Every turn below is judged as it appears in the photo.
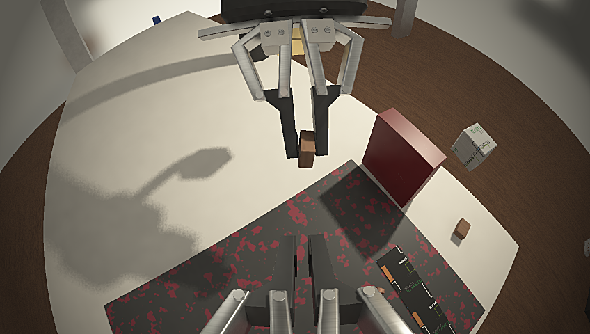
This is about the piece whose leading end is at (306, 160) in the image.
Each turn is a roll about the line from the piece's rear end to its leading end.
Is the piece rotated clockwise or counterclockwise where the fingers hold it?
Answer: Clockwise
